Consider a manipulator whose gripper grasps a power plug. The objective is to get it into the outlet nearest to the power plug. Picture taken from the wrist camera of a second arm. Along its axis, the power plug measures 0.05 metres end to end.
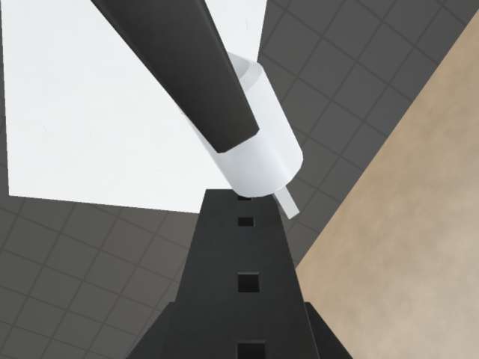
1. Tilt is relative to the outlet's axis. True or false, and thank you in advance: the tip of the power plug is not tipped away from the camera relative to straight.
False

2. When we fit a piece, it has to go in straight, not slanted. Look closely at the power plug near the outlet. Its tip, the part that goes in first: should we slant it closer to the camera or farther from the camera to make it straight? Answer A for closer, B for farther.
A

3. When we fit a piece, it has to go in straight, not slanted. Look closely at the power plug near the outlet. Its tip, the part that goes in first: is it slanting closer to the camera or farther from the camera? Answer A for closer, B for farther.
B

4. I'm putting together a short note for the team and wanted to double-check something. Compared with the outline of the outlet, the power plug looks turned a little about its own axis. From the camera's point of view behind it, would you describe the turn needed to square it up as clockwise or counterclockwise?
Clockwise

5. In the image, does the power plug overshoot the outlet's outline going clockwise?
No.

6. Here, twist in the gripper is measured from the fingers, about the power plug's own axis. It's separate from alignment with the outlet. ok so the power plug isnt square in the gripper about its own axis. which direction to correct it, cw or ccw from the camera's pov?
cw

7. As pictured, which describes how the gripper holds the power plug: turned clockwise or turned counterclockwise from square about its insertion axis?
It's held turned counterclockwise from square.

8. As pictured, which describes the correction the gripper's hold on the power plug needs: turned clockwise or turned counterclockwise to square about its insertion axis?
It needs to be turned clockwise.

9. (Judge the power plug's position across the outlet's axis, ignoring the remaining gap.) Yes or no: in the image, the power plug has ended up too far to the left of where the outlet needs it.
No

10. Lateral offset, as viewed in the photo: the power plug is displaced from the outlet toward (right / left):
Right

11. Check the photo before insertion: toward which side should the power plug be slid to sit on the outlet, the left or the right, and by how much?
The left, 10.7 mm

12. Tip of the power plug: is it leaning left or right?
Right.
